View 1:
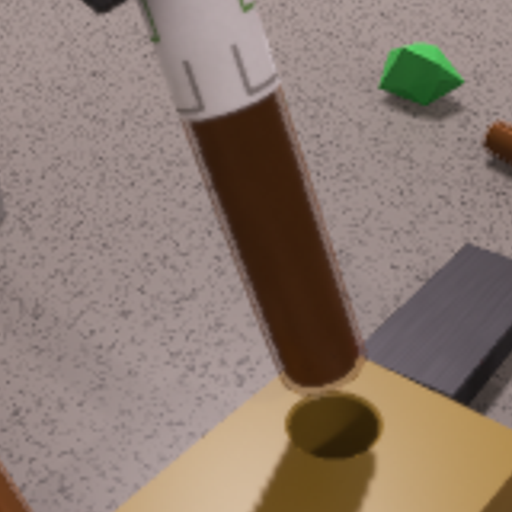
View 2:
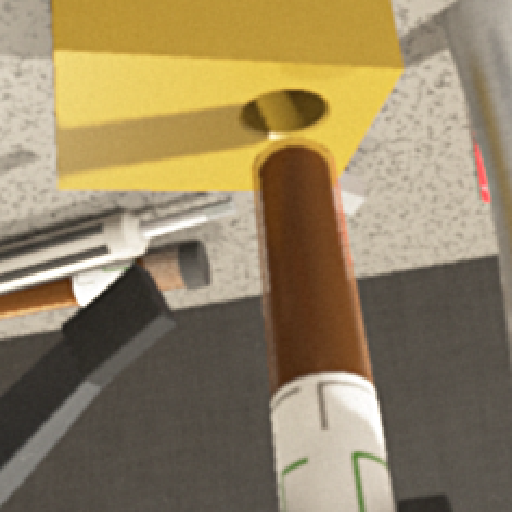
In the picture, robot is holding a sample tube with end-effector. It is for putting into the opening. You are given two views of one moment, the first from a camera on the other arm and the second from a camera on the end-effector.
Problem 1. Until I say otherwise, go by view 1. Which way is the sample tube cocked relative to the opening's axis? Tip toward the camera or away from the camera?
Toward
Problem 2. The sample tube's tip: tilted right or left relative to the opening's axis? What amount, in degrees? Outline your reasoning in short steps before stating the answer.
Tip at (325, 370)
50 mm back along its center line: (222, 77)
If it were straight, that would be at (329, 74)
The difference has a component of 110.2 px left
At about 7.59 px/mm, that's 110.2 / 7.59 = 14.5 mm
Its tail end leans asin(14.5 / 50) = 17° that way, so its tip points right
Answer: Right, 17°
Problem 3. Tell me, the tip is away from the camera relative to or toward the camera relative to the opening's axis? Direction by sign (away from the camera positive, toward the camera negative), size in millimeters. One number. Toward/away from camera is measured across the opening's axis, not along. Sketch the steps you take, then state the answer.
View 1: tip at (325, 370), opening at (334, 423)
View 2: tip at (293, 165), opening at (285, 115)
Let g be the gap along the axis, d the offset away from view 1's camera, and s the offset to the right in view 1
s ≈ -1.5 mm
In view 1 it looks 8.6 mm out along the axis: 0.73 g + 0.69 d = 8.6
In view 2 it looks 8.6 mm out along the axis: 0.86 g - 0.17 d + 0.48 s = 8.6
Solving: g = 11.0 mm, d = 0.8 mm
Answer: 0.8
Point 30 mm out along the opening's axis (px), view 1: (336, 275)
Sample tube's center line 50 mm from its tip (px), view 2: (325, 420)
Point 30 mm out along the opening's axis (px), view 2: (306, 271)
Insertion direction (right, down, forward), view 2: [-0.14, -0.94, 0.31]
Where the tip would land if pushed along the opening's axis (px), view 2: (285, 109)
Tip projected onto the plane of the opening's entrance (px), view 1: (325, 420)
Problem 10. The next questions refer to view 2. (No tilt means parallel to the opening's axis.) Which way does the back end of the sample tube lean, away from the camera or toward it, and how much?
Toward the camera, 18 degrees.
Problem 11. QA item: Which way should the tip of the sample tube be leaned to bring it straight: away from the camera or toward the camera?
The tip should be leaned 18° toward the camera.
